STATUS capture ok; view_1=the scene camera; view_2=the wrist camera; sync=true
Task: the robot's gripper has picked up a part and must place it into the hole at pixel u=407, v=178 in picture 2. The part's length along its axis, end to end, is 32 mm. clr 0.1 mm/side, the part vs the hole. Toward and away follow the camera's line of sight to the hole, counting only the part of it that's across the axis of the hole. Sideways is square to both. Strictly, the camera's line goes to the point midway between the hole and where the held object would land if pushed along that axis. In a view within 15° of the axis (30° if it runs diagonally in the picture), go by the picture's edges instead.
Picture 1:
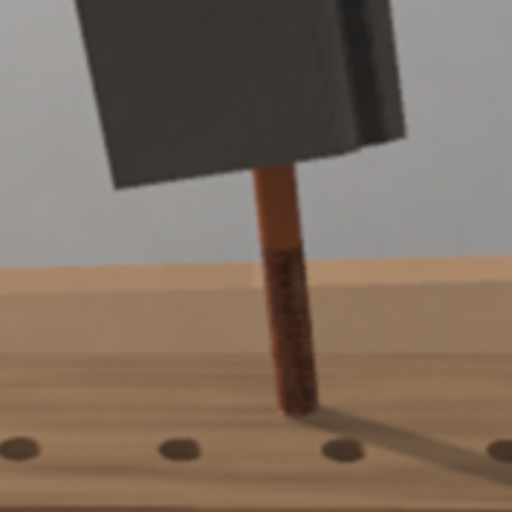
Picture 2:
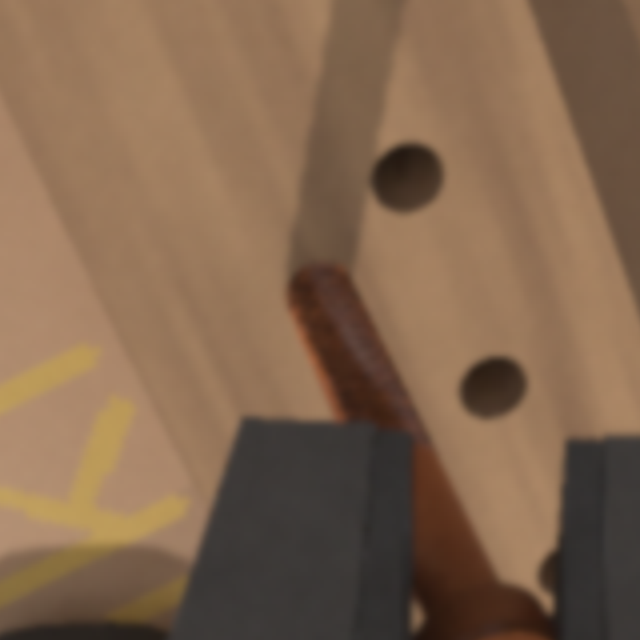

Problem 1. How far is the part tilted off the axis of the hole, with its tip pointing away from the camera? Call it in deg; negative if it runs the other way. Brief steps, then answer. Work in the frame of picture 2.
If it were straight, the part would be seen about 28° from end-on
It's seen about 35° from end-on
Its tail end leans 35 - 28 = 7° away from the camera, so its tip points towards the camera
Answer: -7
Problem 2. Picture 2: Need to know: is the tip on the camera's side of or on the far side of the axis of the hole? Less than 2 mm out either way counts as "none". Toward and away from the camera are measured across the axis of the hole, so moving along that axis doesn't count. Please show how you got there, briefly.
Picture 2: tip at (318, 290), hole at (407, 178)
Picture 1: tip at (298, 407), hole at (344, 450)
Let g be the gap along the axis, d the offset away from picture 2's camera, and s the offset to the right in picture 2
s ≈ -7.3 mm
In picture 2 it looks 2.3 mm out along the axis: 0.45 g + 0.89 d + 0.07 s = 2.3
In picture 1 it looks 3.7 mm out along the axis: 0.85 g - 0.1 d - 0.51 s = 3.7
Solving: g = 0.3 mm, d = 3.0 mm
Answer: far side
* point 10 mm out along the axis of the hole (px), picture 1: (348, 352)
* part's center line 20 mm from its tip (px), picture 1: (278, 211)
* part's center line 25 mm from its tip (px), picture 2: (451, 578)
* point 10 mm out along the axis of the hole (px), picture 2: (459, 253)
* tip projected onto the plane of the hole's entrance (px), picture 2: (317, 287)
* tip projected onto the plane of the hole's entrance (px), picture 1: (298, 411)
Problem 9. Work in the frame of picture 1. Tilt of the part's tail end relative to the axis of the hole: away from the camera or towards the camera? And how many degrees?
away, 1 deg
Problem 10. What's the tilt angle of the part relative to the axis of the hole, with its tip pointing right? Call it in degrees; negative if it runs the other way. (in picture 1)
6
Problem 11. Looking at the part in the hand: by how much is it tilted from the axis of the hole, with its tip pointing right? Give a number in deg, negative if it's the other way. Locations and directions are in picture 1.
6
